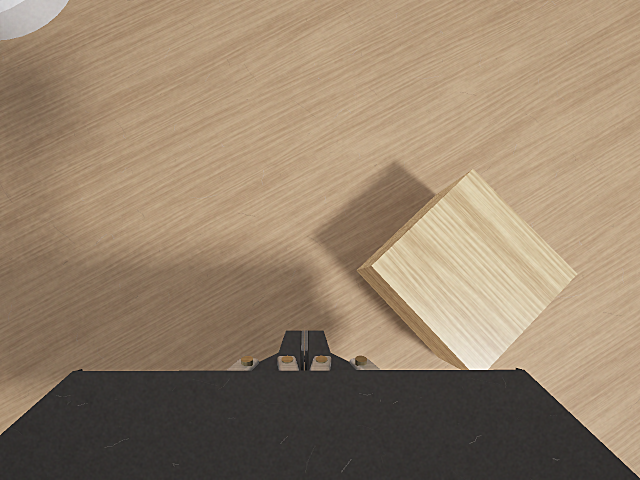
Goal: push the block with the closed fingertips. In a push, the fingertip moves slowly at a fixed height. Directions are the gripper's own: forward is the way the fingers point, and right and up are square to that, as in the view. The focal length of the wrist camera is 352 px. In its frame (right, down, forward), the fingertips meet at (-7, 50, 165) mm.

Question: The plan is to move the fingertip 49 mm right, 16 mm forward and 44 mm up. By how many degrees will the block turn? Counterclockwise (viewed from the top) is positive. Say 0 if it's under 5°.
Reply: -21
